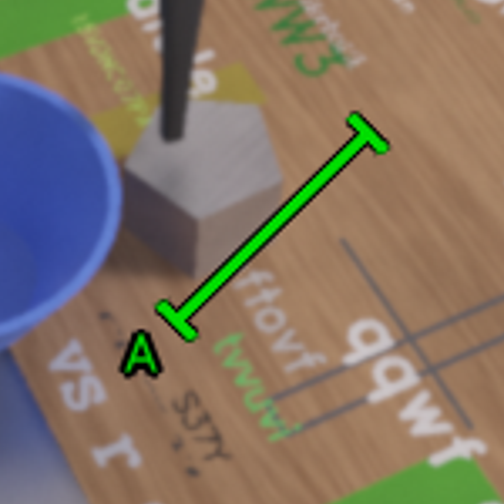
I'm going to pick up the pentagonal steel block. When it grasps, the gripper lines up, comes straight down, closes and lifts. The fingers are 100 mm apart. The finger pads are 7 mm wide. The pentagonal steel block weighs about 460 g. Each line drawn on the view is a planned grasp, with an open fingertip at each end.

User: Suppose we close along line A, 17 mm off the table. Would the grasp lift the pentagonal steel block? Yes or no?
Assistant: No
